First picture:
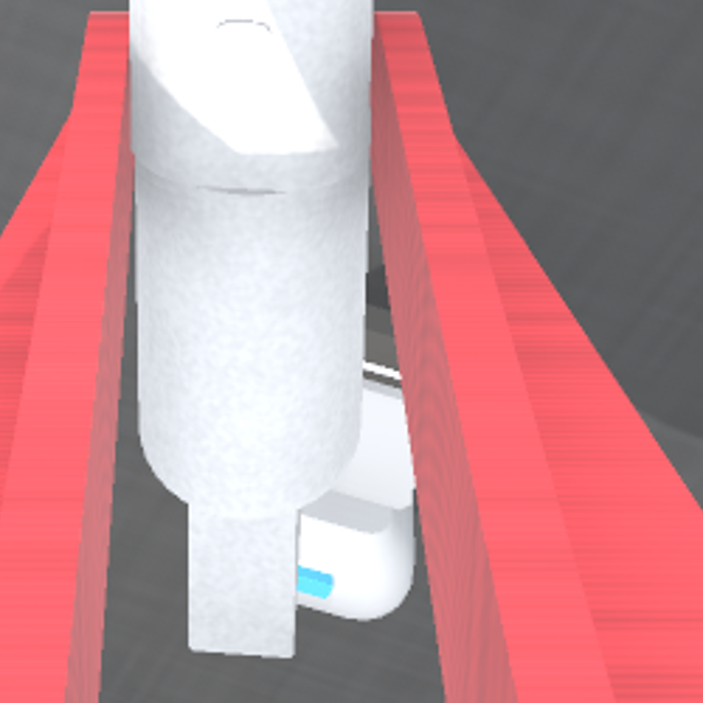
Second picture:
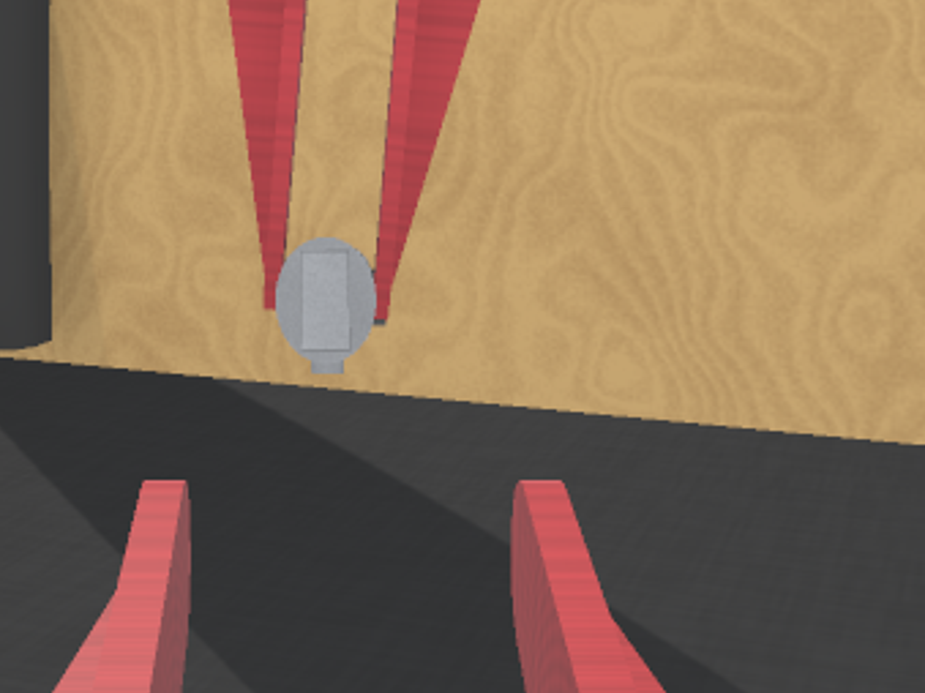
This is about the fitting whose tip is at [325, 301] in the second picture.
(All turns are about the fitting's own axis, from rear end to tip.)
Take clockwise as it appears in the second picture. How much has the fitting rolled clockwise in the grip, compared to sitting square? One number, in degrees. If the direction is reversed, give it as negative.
-5
